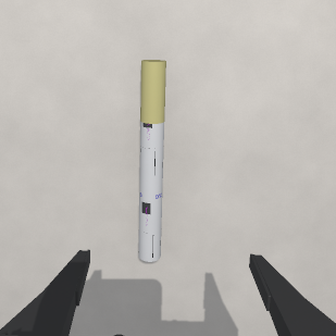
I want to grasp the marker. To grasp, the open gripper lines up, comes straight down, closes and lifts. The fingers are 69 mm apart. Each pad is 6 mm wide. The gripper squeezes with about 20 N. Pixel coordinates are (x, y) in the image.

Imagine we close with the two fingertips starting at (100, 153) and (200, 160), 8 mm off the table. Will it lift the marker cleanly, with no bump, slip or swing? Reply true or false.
true
